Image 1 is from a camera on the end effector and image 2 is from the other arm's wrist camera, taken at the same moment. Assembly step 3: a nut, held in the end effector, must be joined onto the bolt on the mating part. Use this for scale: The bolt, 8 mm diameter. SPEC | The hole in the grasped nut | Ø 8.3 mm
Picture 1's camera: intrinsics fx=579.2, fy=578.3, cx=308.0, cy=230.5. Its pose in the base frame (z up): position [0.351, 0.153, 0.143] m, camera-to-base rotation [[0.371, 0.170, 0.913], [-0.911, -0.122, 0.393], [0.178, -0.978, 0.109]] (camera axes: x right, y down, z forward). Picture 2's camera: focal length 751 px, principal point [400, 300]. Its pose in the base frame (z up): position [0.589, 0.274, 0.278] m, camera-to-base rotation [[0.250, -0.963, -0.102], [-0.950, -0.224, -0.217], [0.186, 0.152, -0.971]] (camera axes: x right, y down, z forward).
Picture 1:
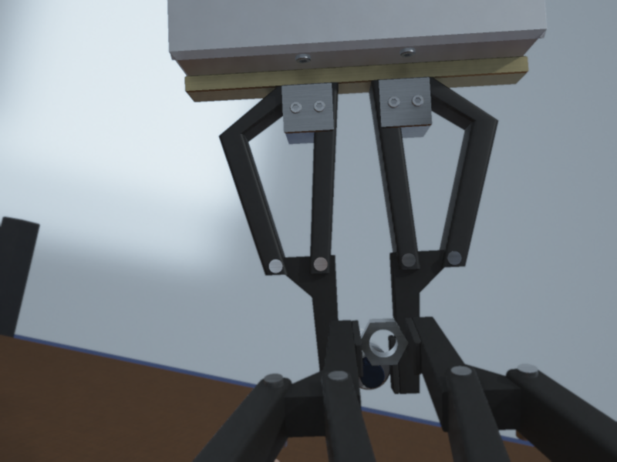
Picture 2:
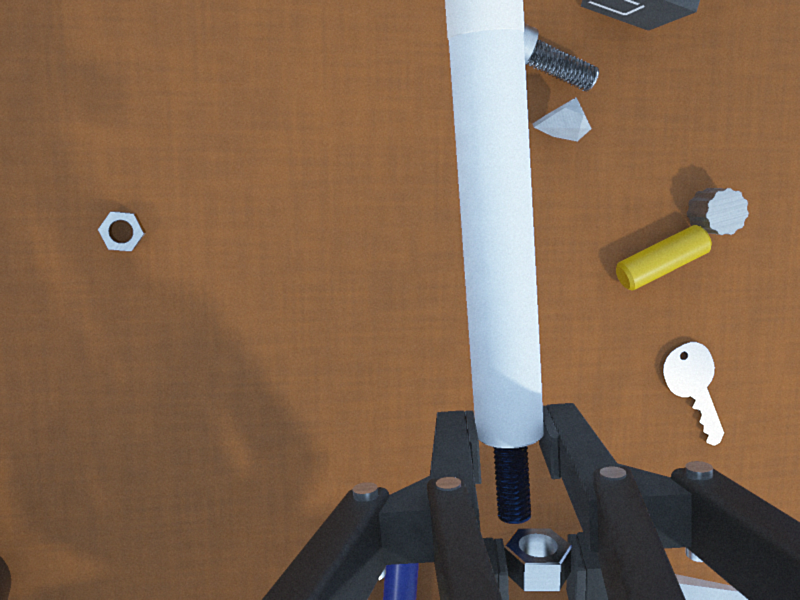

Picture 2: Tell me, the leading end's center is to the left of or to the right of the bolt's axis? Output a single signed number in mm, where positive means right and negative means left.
4.9

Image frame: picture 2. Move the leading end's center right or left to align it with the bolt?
Left

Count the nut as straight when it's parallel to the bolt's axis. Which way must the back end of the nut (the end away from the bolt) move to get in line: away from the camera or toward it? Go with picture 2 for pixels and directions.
Toward it

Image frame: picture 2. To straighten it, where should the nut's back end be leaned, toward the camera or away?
It should be leaned toward the camera.

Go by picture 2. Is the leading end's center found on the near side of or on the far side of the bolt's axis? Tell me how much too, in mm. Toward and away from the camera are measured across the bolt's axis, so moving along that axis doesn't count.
10.8 mm to the near side

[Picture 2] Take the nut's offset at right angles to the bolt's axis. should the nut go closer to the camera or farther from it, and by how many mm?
farther from the camera, 10.8 mm

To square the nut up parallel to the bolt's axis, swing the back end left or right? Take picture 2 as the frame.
Right
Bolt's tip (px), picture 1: [372, 375]
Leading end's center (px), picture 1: [382, 339]
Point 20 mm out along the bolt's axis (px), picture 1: [377, 386]
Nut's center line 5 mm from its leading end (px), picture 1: [383, 342]
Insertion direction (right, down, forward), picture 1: [0.04, 0.11, 0.99]
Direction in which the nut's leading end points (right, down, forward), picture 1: [0.09, -0.01, 1.00]
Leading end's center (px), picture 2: [538, 545]
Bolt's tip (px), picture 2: [514, 516]
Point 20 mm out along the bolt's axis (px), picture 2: [519, 595]
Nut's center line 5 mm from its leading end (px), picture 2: [537, 564]
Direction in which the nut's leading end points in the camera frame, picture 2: [-0.03, -0.95, -0.30]
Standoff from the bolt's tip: 1.2 mm
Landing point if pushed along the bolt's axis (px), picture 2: [537, 539]
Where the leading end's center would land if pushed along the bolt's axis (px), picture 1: [382, 338]

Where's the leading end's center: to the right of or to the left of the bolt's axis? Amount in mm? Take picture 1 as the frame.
3.2 mm right

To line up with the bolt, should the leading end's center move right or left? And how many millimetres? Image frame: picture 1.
3.2 mm left
